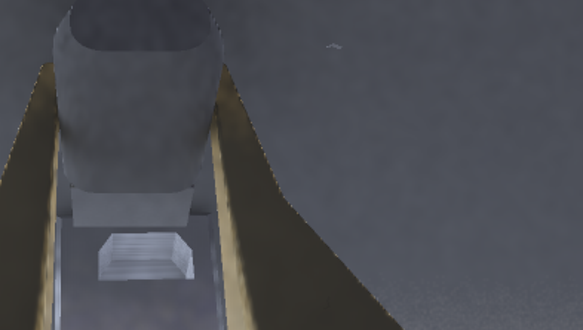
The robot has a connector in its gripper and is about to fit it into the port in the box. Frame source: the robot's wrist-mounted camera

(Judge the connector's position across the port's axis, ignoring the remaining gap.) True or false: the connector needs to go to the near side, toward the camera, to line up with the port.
False
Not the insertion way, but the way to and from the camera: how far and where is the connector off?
3.8 mm too close to the camera
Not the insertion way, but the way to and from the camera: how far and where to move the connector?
3.8 mm farther from the camera
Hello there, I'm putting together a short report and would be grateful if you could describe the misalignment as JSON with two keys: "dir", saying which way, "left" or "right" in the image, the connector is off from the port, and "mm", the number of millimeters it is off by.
{"dir": "left", "mm": 4.4}
